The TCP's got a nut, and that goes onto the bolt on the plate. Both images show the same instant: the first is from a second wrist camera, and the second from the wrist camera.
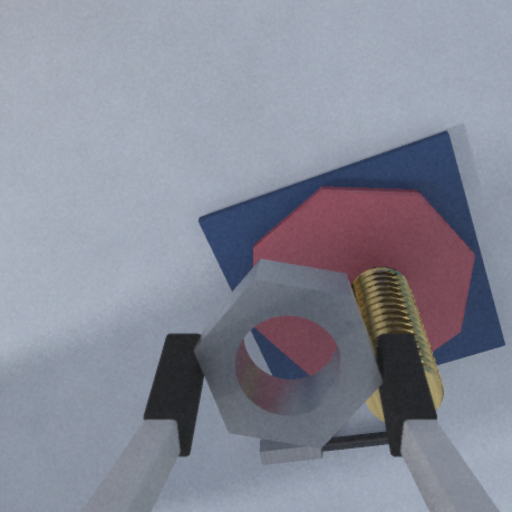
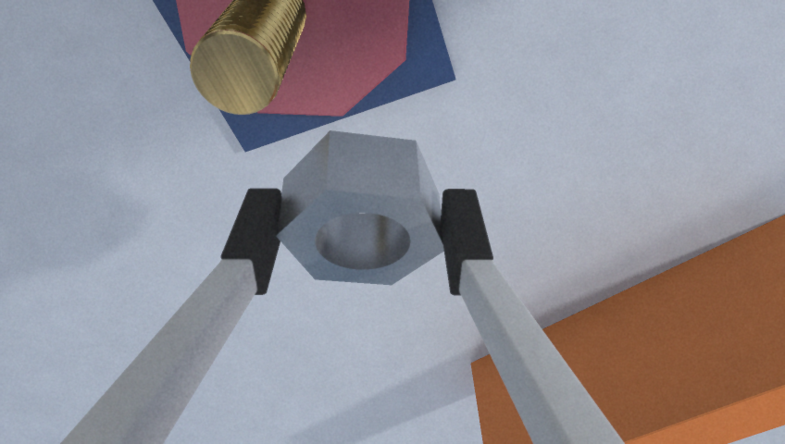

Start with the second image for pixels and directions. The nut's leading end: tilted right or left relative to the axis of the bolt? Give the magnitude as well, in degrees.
left, 6 deg

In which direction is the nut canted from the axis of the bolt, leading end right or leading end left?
left

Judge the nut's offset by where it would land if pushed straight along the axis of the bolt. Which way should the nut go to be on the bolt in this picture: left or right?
left

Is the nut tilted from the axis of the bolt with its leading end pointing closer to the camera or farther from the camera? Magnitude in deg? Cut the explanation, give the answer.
closer, 13 deg

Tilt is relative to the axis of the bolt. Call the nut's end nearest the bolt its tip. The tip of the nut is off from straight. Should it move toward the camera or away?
away

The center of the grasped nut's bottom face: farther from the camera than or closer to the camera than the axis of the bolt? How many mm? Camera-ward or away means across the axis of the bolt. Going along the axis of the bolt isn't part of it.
farther, 15.8 mm

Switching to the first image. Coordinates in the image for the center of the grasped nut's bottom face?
[290, 335]

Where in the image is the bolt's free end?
[405, 397]

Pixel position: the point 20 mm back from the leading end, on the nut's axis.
[288, 365]

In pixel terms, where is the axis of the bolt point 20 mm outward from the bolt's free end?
[417, 446]

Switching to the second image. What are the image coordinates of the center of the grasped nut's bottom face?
[363, 185]

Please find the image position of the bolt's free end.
[233, 75]

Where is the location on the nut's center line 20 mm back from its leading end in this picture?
[362, 242]

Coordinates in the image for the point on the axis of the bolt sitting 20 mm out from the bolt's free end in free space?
[214, 108]

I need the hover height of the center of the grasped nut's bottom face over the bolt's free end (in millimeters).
9.4 mm

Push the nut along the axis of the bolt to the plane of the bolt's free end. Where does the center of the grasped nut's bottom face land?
[364, 167]

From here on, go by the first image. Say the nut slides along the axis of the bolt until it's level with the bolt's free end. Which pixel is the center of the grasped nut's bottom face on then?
[290, 316]
